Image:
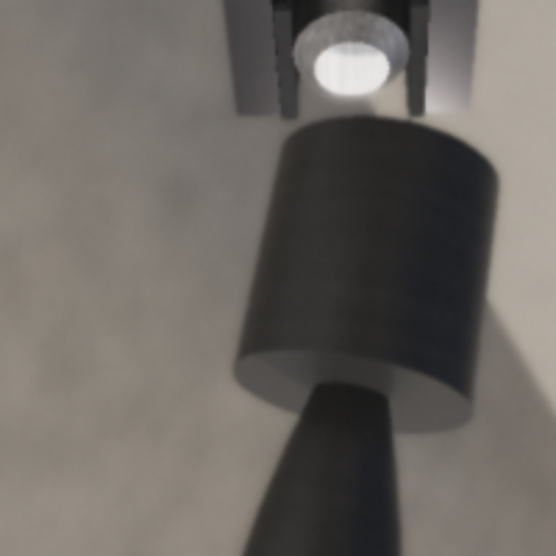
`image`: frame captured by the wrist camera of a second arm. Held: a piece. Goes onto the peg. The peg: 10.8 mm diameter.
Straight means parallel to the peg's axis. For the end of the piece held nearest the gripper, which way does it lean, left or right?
left
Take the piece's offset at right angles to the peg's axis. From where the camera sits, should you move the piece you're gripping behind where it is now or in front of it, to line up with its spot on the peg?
In front
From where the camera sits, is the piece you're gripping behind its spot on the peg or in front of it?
Behind
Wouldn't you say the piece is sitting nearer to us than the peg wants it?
No
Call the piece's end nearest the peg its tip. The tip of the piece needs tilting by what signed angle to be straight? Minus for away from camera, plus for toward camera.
-13°
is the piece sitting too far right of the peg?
yes
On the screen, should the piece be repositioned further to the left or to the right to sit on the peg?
It should be repositioned further to the left.
